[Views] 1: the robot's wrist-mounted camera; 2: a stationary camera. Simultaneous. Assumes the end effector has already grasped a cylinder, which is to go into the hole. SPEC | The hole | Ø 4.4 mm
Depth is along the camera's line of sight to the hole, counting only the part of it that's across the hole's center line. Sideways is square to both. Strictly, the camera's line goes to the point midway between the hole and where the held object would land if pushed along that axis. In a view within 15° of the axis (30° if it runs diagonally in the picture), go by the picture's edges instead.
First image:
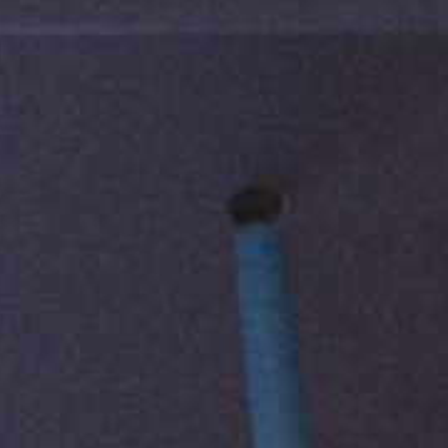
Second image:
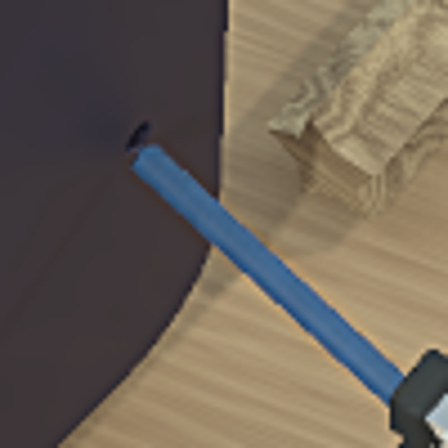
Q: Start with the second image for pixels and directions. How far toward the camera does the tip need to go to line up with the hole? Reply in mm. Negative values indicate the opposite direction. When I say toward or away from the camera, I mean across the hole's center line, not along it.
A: -0.5
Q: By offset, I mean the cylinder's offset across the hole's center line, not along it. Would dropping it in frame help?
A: No
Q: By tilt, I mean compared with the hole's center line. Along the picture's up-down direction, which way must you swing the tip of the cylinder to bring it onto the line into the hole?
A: Downward
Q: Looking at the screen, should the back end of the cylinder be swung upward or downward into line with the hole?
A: upward
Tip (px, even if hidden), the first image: [260, 238]
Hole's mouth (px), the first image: [258, 209]
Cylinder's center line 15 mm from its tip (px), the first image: [274, 372]
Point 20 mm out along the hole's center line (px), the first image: [259, 378]
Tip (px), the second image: [141, 154]
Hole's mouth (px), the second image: [138, 137]
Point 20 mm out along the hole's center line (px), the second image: [262, 233]
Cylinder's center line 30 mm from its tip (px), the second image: [318, 318]
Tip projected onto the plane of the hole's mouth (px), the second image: [130, 146]
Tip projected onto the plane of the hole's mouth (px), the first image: [259, 224]
